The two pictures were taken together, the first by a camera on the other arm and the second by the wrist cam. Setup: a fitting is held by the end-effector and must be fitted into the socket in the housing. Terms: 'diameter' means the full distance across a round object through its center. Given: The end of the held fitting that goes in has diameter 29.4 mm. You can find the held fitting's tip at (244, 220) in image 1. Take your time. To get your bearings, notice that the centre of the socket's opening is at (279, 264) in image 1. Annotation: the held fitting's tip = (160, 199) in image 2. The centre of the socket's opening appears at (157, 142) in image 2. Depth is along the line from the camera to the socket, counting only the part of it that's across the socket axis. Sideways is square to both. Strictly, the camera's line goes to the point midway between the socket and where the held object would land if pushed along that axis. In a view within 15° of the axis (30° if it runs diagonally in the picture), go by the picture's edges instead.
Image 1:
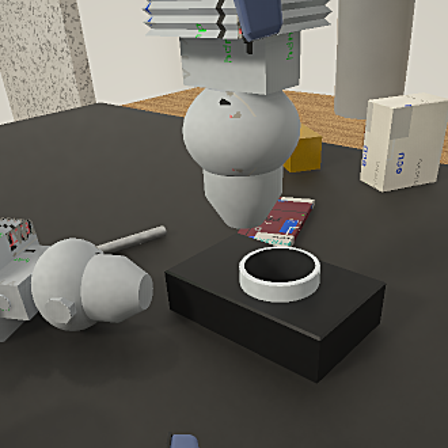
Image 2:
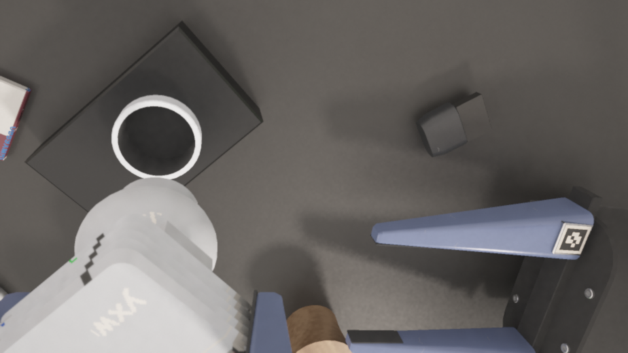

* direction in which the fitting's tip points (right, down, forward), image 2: [-0.19, -0.41, 0.89]
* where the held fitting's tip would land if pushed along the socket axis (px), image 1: (246, 270)
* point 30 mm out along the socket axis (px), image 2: (147, 171)
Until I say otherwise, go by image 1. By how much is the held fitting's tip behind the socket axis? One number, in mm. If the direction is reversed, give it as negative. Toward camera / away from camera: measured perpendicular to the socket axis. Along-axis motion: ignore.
-5.1
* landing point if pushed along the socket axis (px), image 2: (166, 175)
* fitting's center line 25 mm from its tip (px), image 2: (152, 234)
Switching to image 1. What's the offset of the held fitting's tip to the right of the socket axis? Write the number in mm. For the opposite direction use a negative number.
-14.0
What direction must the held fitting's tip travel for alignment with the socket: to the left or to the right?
right
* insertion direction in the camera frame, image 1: [0.05, 0.82, 0.57]
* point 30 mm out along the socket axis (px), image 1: (280, 196)
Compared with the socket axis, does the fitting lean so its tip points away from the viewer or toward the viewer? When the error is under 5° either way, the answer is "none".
none
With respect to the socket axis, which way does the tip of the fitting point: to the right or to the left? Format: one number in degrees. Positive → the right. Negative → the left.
0
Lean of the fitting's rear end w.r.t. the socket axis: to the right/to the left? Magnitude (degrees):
0°
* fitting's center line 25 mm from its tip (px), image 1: (242, 156)
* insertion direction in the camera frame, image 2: [-0.19, -0.41, 0.89]
